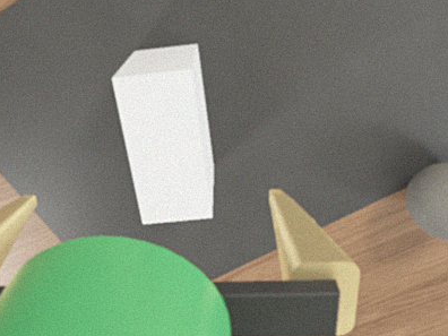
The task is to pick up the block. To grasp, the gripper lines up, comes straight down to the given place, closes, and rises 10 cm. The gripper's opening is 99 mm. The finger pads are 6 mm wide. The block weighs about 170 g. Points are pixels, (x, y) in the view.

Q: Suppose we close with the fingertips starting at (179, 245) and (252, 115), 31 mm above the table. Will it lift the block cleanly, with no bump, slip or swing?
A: No.
